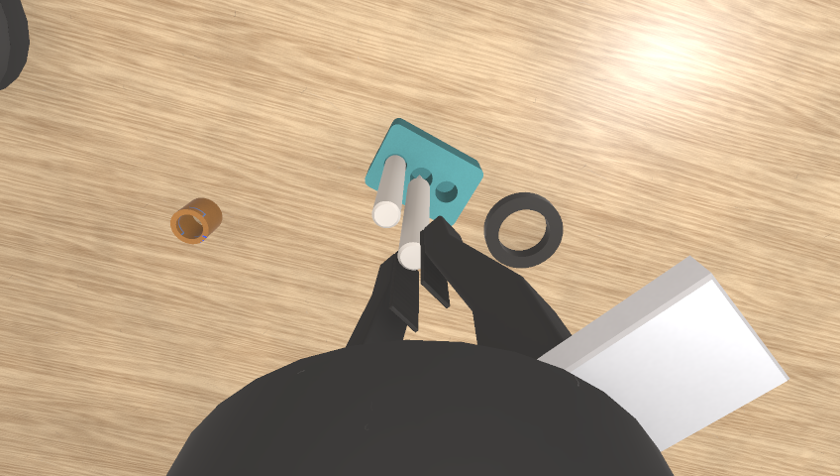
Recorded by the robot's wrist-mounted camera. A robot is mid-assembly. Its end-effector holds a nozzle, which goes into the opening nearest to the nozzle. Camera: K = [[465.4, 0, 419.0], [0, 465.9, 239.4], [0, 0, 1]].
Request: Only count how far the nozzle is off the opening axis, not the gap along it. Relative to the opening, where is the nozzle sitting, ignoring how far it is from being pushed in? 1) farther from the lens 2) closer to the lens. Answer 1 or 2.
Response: 2
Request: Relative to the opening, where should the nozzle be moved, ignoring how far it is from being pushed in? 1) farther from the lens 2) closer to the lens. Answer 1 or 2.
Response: 1
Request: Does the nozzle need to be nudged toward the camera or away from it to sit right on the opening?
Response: Away from it
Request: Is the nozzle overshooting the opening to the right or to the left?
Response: left
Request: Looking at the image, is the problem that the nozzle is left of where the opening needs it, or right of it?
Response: It's left of it.
